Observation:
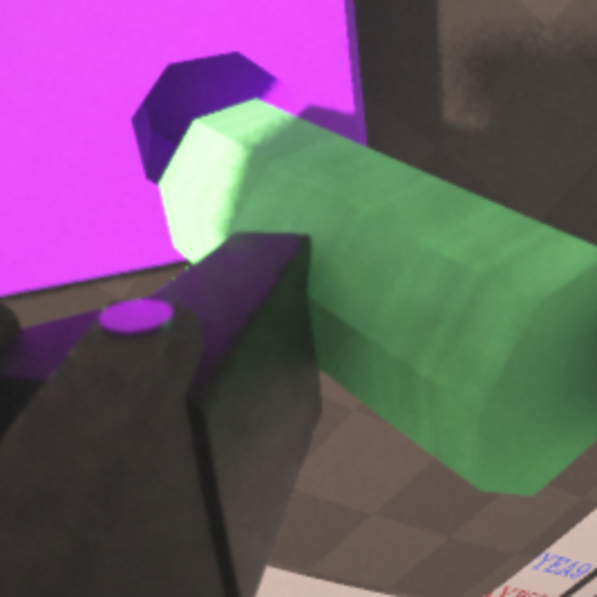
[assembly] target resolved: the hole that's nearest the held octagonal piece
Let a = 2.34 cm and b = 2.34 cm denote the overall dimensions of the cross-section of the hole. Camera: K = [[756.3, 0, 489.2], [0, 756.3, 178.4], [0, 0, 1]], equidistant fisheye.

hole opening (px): (217, 134)
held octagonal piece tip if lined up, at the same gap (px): (219, 167)
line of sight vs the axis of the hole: 25°
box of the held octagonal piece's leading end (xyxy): [162, 102, 309, 265]

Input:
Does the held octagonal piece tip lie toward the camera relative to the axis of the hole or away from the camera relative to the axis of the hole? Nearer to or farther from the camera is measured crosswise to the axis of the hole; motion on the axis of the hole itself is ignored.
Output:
away

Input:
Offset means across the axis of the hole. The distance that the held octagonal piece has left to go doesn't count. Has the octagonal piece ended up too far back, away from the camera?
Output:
Yes
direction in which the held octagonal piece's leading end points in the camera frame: [-0.72, -0.29, 0.62]
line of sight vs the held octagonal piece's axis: 35°
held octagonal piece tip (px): (239, 186)

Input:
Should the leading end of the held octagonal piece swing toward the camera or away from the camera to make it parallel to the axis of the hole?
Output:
toward
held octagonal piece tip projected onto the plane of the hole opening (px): (235, 151)
